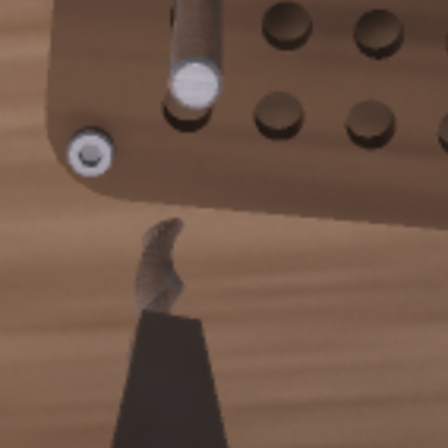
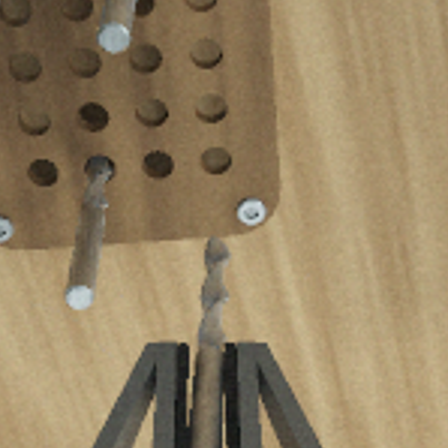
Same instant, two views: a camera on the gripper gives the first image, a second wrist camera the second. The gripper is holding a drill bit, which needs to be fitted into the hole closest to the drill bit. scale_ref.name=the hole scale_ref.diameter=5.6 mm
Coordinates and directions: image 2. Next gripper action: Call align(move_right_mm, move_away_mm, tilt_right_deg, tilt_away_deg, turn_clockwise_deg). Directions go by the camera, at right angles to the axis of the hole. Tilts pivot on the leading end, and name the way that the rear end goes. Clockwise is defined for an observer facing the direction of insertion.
align(-0.5, -1.6, 2, 0, 0)
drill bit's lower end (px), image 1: [162, 232]
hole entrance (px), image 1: [187, 108]
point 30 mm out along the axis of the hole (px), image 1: [179, 261]
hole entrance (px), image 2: [215, 160]
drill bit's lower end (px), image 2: [219, 245]
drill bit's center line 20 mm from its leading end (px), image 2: [213, 319]
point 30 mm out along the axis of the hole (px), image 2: [215, 254]
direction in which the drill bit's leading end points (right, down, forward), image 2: [0.05, -0.51, 0.86]
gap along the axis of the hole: 25 mm
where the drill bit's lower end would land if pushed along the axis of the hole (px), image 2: [218, 169]
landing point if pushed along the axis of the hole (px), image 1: [172, 110]
